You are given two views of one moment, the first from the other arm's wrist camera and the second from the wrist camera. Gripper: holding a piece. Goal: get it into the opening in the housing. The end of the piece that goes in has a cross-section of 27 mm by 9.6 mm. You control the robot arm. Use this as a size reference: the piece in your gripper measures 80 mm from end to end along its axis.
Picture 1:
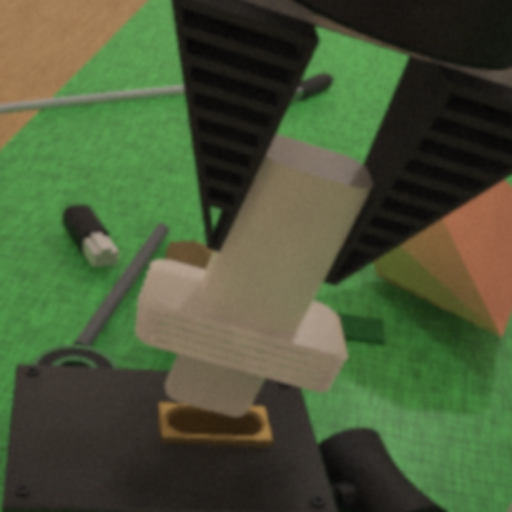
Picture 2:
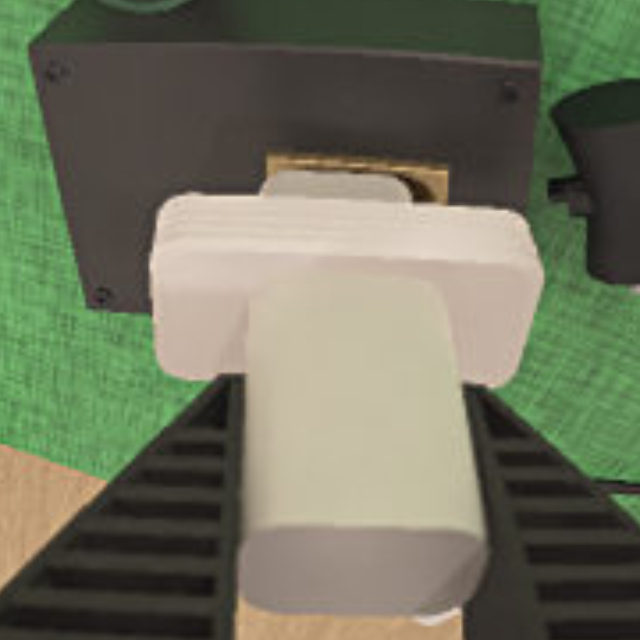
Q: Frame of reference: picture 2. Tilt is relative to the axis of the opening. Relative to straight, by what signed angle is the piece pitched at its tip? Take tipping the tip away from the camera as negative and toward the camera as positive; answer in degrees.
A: -2°

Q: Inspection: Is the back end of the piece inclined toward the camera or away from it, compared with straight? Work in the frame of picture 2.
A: The back end is inclined 2° toward the camera.

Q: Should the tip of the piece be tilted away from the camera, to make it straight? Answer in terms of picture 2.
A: No

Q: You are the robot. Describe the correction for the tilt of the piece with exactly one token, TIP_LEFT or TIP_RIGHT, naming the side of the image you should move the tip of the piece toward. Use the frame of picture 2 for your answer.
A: TIP_RIGHT

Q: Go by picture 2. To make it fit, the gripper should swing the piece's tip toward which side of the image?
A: Right

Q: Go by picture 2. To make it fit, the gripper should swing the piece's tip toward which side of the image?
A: Right

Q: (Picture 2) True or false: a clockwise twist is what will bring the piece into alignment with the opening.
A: False

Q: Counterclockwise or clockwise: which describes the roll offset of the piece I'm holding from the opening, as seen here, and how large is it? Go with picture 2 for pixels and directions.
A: Clockwise, 6°.

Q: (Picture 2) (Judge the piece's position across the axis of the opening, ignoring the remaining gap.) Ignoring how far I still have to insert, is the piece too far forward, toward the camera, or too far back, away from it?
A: It's too far forward.

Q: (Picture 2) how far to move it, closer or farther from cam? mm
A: farther, 3.4 mm

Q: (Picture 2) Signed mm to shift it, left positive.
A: -4.0 mm
